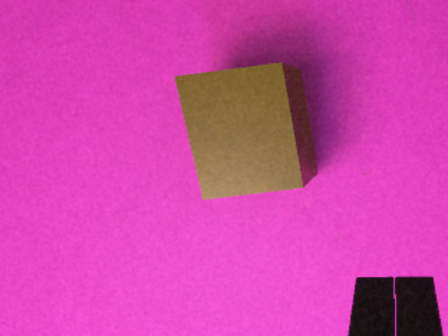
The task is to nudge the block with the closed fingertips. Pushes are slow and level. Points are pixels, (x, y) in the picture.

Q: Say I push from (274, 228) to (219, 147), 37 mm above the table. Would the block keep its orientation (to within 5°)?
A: No

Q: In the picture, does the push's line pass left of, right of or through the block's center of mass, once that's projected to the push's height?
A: Left of it

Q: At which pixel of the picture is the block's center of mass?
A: (255, 130)

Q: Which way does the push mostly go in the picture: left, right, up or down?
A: up
